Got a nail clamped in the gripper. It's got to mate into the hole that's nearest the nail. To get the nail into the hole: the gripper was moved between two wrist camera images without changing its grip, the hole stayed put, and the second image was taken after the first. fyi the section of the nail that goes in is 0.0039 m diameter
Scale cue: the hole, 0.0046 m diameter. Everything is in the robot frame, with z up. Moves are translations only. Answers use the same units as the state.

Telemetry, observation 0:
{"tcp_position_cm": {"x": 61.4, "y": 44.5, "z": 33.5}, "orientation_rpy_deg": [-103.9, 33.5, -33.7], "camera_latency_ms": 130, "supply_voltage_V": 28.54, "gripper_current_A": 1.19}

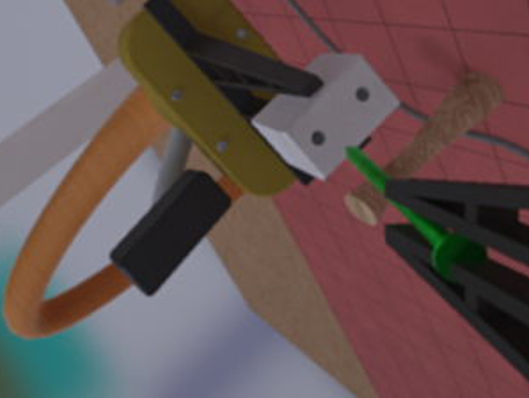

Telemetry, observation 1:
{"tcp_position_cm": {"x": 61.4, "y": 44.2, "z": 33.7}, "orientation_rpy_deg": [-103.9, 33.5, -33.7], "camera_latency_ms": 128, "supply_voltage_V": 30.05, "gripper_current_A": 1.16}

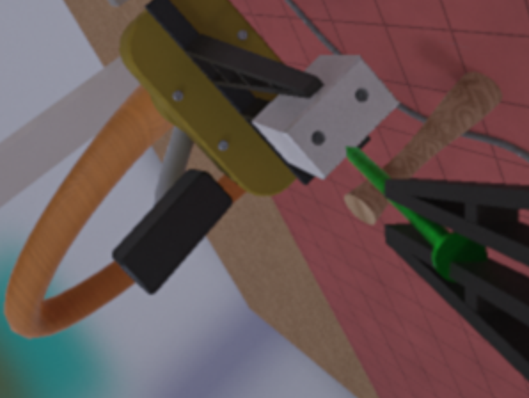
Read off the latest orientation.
[-103.9, 33.5, -33.7]
